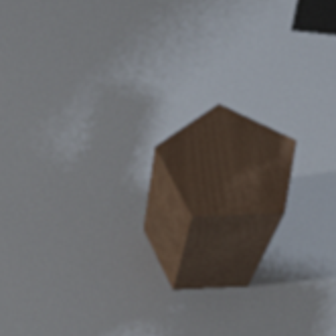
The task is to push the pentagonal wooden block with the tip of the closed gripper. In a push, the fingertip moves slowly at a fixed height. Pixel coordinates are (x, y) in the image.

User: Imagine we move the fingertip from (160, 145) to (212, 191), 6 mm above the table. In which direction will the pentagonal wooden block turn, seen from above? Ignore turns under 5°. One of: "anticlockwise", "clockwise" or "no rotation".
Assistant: clockwise
